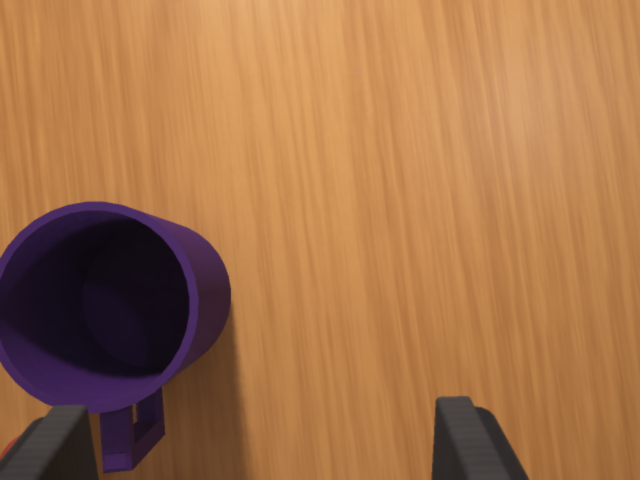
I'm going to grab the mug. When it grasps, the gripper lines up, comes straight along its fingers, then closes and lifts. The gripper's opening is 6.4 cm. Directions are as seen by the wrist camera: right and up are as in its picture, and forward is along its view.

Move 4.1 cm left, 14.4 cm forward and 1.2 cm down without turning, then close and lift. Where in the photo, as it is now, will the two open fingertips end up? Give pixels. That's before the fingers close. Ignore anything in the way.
[139, 356] and [278, 353]

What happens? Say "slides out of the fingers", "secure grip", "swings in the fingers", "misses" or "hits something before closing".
hits something before closing

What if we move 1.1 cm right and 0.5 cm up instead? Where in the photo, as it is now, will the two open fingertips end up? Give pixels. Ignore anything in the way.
[153, 433] and [488, 425]
